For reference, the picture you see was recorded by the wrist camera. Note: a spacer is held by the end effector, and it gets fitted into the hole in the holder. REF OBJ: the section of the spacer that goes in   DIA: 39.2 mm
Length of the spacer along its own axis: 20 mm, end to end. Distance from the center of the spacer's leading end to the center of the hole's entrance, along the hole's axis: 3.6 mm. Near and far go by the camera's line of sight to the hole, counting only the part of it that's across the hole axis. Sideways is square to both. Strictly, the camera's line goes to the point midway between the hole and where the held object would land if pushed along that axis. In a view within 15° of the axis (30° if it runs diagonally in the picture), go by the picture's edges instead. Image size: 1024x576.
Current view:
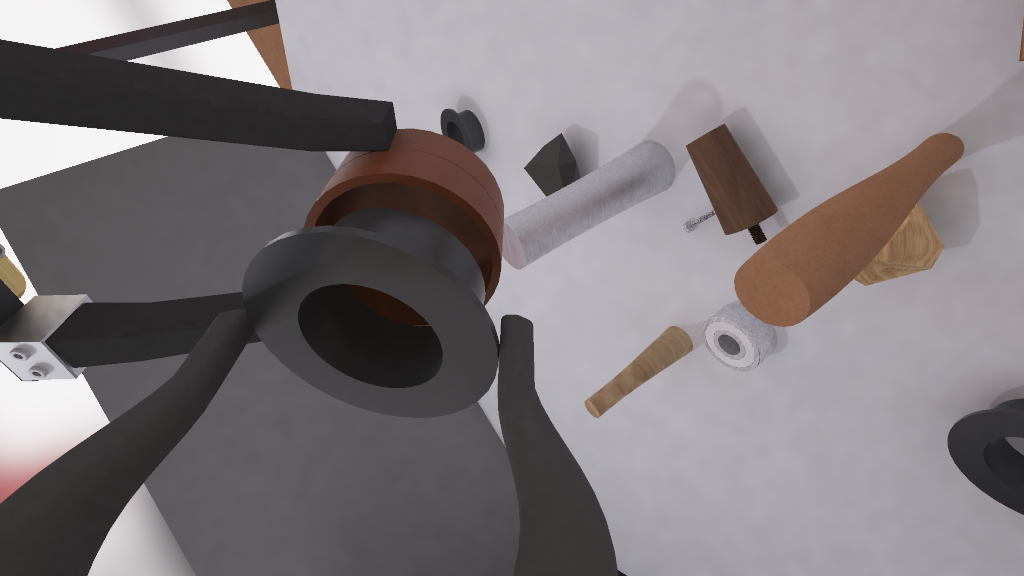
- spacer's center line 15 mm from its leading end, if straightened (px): (389,326)
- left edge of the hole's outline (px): (312,234)
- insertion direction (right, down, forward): [0.02, -0.65, 0.76]
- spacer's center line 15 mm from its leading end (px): (379,325)
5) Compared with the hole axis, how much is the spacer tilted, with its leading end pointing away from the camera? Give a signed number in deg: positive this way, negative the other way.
-3
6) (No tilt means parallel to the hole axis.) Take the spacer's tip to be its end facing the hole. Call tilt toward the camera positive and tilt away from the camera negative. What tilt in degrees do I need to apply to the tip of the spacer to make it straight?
-3°
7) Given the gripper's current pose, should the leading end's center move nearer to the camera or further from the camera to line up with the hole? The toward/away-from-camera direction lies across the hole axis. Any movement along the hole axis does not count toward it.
nearer
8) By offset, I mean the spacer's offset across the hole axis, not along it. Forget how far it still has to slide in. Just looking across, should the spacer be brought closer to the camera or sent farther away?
closer
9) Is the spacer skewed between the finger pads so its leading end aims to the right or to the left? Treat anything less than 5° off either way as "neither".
right
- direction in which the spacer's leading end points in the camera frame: [0.17, -0.64, 0.75]
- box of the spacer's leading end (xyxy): [323, 207, 484, 337]
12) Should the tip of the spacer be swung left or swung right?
It should be swung left.
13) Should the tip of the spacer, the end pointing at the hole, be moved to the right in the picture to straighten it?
No
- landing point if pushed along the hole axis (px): (406,270)
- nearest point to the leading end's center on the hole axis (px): (400,272)
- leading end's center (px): (403,280)
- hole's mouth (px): (403,262)
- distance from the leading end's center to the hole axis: 2 mm
